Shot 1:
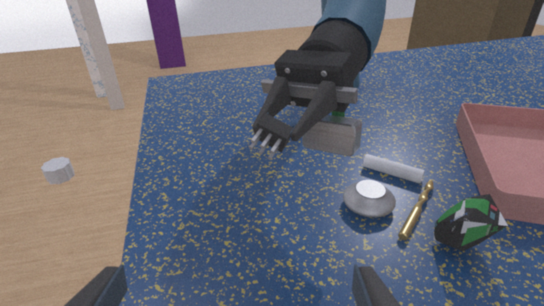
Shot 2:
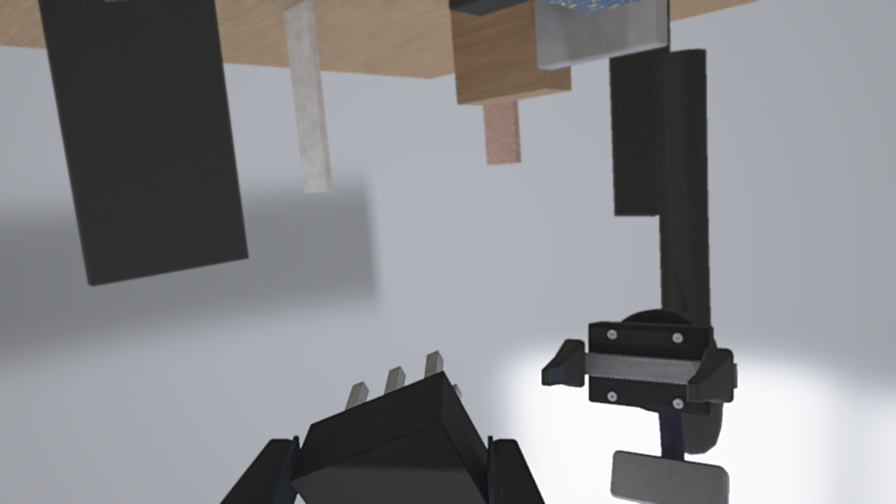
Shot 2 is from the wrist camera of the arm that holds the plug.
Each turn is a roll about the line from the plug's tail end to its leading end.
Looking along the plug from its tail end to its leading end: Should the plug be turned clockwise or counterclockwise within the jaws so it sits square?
Clockwise

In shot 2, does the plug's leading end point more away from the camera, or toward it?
Away
